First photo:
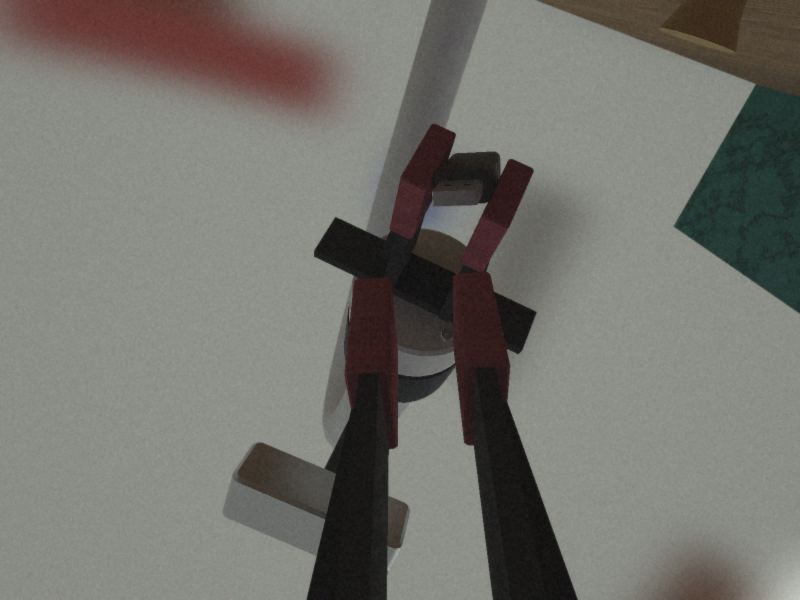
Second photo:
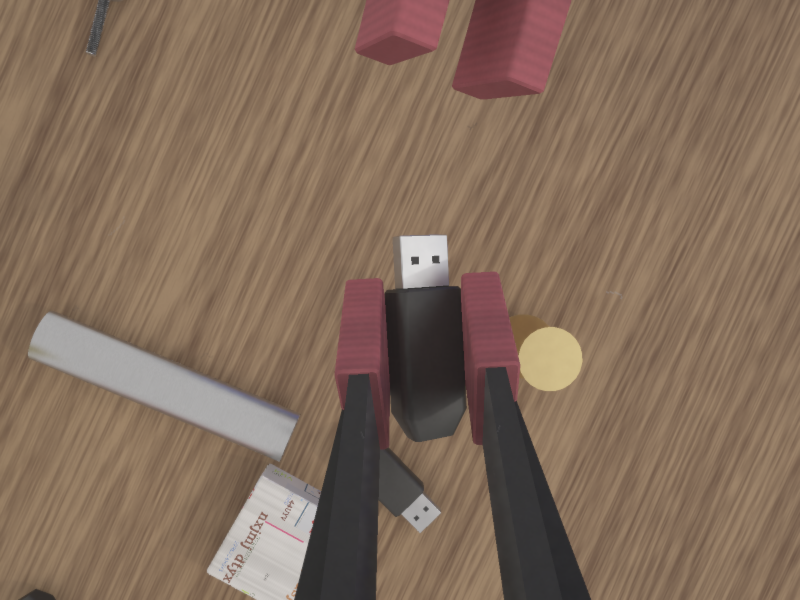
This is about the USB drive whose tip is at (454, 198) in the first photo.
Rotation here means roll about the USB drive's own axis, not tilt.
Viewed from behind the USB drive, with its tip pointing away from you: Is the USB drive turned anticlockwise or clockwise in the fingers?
clockwise
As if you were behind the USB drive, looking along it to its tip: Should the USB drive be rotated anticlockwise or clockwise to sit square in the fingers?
anticlockwise
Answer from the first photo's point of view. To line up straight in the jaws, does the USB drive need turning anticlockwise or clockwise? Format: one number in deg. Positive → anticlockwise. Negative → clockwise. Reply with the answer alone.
-27
